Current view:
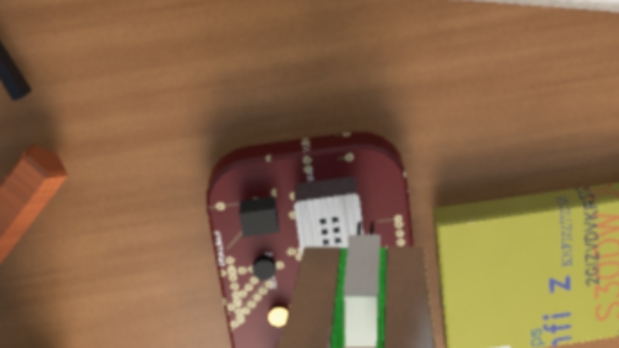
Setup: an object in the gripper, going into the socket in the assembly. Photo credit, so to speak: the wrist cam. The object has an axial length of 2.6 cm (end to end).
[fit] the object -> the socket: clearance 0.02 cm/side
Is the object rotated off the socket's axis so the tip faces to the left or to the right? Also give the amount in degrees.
7 degrees right
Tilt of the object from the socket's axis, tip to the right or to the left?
right
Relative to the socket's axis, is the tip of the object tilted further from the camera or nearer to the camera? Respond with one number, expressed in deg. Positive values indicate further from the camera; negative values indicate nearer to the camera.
-1
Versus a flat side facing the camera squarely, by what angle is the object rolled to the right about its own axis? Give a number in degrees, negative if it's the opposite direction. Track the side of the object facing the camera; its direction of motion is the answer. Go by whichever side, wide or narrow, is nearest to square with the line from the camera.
-4
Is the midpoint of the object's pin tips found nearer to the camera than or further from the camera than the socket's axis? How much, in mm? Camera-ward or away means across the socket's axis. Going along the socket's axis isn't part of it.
5.1 mm nearer
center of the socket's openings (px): [331, 236]
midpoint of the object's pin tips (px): [366, 239]
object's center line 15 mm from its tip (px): [363, 284]
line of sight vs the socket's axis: 32 degrees
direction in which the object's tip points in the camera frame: [0.00, -0.36, 0.93]
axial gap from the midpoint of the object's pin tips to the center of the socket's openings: 11.3 mm
